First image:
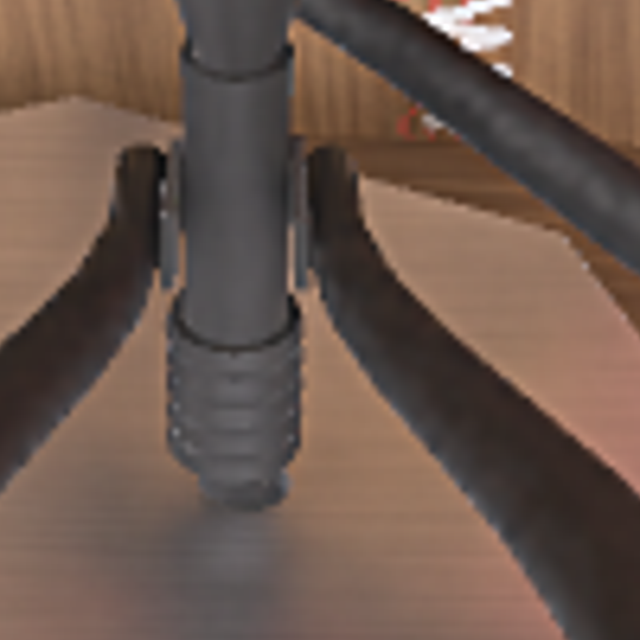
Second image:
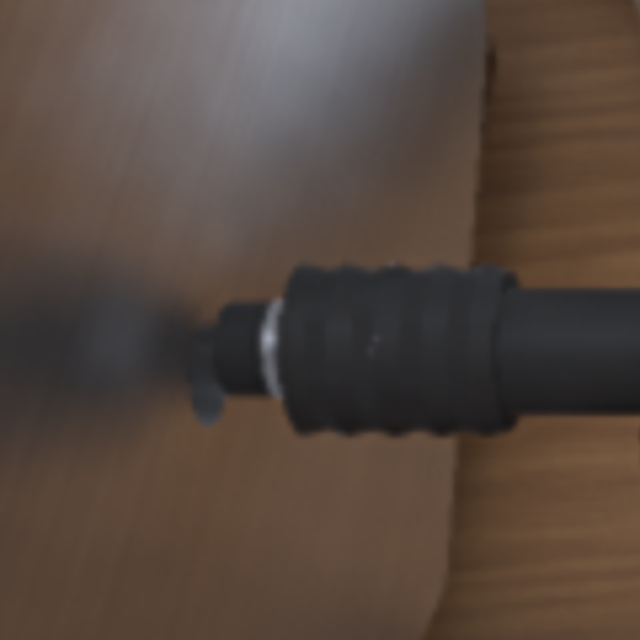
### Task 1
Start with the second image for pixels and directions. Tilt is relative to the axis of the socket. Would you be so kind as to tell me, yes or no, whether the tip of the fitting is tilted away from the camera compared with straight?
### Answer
No

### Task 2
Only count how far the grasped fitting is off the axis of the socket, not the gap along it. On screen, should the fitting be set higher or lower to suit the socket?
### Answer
lower
